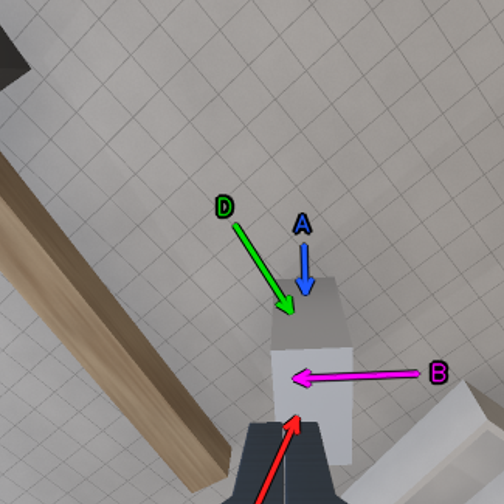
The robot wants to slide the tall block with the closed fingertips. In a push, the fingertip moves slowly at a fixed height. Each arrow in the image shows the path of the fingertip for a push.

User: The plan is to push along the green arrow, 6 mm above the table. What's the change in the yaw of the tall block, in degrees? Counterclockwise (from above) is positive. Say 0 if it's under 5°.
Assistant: 0
